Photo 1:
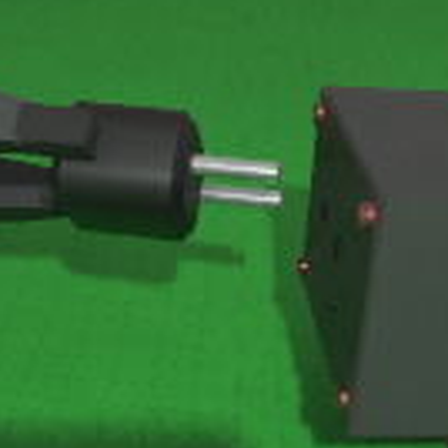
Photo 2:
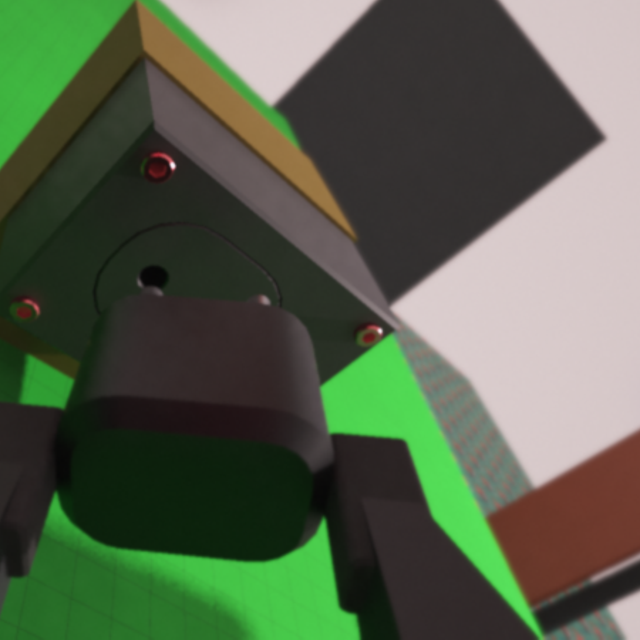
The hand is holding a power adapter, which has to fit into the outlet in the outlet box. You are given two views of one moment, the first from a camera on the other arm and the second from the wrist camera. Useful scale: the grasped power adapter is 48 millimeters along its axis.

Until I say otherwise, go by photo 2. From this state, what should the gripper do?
Tilt the power adapter's back end 8 degrees to the right and 9 degrees further from the camera, pivoting on its tip. Twist it 40 degrees clockwise, as seen from its back end. Move the power adapter 3 mm to the left and 8 mm further from the camera. Then push it straight in.
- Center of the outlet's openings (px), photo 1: (330, 229)
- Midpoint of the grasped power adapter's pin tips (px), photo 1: (281, 187)
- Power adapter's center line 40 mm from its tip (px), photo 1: (101, 169)
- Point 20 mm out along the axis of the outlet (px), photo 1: (238, 226)
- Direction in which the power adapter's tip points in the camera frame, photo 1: [0.98, 0.09, -0.16]
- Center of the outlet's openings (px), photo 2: (189, 303)
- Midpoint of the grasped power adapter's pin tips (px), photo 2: (204, 299)
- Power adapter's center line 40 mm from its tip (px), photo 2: (192, 454)
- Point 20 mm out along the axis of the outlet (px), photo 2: (200, 371)
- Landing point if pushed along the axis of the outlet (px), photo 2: (197, 266)
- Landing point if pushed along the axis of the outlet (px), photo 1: (330, 189)

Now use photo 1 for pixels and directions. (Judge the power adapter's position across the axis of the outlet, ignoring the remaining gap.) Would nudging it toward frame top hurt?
Yes

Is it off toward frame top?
Yes

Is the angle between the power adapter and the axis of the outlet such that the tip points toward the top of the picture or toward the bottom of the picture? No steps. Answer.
Down

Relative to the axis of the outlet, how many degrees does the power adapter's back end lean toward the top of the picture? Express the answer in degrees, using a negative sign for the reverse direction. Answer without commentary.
4
